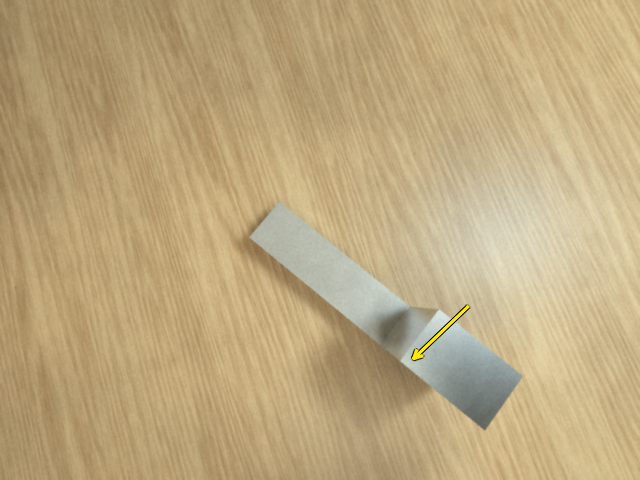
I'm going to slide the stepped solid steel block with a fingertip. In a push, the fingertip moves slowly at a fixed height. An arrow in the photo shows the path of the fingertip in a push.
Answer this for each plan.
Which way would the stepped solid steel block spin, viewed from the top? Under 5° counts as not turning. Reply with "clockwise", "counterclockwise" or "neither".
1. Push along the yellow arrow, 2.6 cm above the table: clockwise
